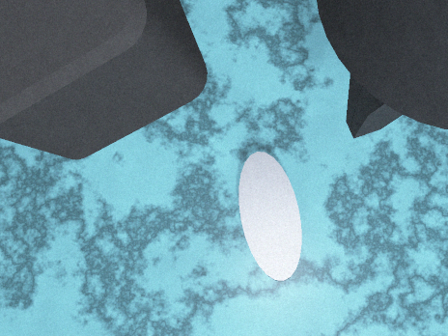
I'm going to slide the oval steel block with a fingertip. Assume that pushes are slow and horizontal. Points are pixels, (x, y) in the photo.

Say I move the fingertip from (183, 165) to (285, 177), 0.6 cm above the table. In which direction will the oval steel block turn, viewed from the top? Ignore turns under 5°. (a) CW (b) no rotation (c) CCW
a
